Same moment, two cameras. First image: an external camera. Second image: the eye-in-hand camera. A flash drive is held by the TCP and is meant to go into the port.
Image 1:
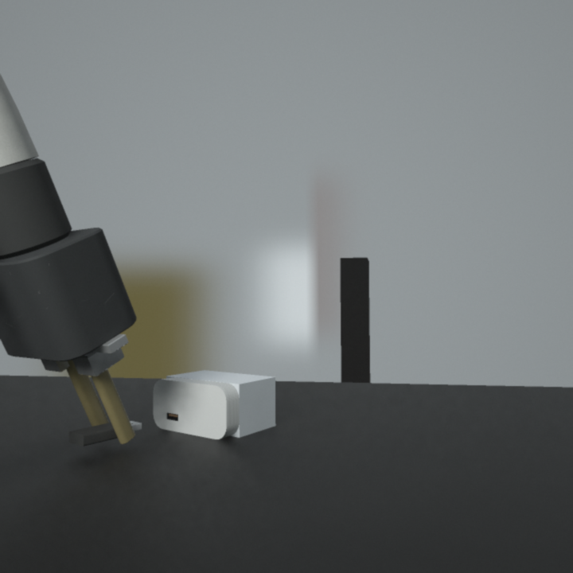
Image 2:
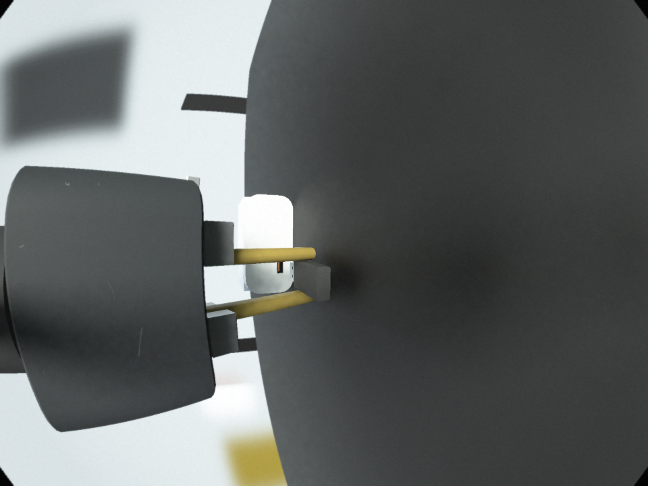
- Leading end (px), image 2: (293, 270)
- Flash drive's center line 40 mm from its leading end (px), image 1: (85, 436)
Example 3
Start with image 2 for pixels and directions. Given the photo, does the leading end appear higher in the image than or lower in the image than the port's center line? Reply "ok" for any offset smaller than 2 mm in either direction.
ok
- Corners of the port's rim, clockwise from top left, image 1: (166, 412), (178, 414), (178, 421), (166, 419)
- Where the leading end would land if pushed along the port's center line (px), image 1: (171, 416)
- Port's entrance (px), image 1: (172, 416)
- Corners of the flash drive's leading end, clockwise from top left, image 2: (289, 261), (296, 261), (296, 279), (289, 279)
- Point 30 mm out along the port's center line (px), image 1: (140, 424)
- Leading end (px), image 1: (136, 425)
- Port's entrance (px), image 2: (280, 265)
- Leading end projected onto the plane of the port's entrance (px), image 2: (279, 266)
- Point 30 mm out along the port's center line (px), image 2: (291, 268)
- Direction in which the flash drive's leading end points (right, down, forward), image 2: [-0.43, -0.03, 0.90]
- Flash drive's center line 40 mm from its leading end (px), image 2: (317, 281)
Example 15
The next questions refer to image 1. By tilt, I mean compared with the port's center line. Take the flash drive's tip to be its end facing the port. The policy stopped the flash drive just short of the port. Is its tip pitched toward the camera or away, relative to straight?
Its tip is pitched toward the camera.
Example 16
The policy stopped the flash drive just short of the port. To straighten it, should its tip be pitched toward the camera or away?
Its tip should be pitched away from the camera.
